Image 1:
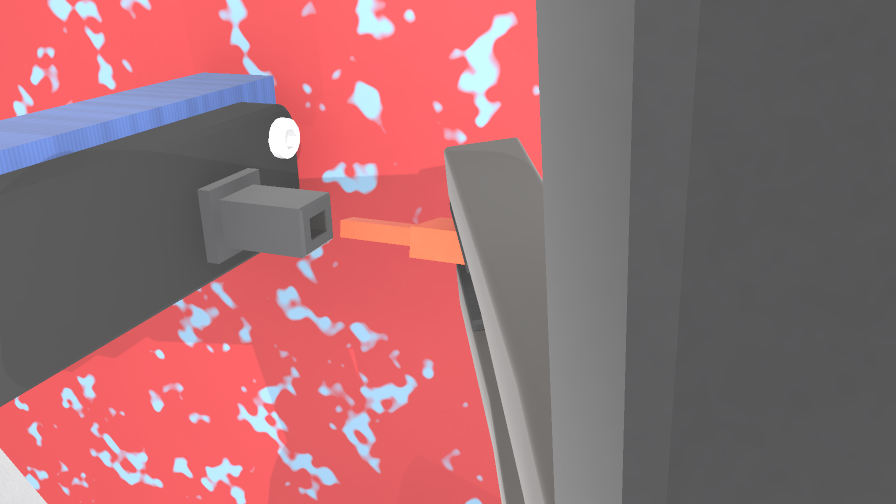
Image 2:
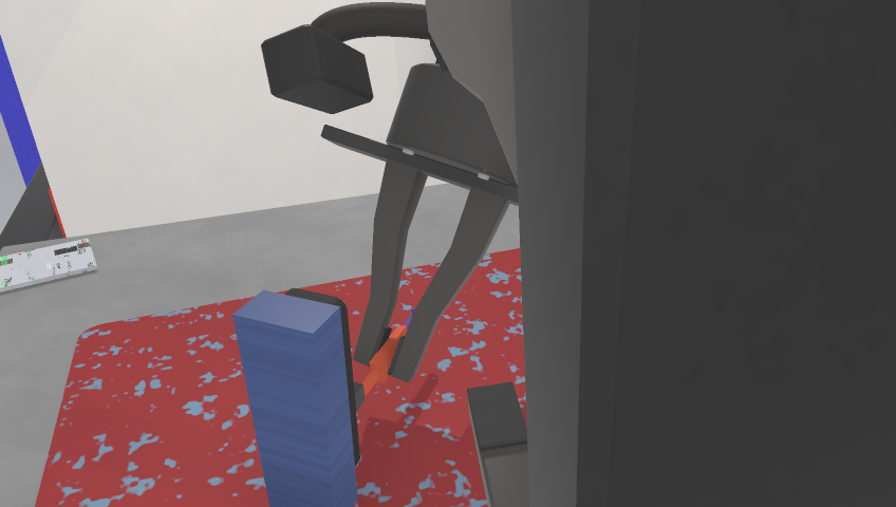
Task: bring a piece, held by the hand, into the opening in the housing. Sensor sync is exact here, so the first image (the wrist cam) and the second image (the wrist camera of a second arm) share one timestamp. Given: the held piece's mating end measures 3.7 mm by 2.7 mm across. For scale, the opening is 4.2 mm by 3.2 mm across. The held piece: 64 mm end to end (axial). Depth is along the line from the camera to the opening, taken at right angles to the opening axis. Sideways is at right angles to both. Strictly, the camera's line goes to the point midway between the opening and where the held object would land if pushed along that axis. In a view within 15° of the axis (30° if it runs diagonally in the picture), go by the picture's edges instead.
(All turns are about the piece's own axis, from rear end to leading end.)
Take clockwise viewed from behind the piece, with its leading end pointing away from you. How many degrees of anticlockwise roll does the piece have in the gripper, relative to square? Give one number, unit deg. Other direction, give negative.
-22
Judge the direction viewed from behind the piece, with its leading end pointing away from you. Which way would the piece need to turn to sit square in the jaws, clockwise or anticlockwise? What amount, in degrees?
anticlockwise, 22°
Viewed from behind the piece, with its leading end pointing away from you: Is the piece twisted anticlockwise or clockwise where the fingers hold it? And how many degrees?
clockwise, 22°
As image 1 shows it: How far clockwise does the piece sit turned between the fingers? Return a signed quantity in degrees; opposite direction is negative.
22
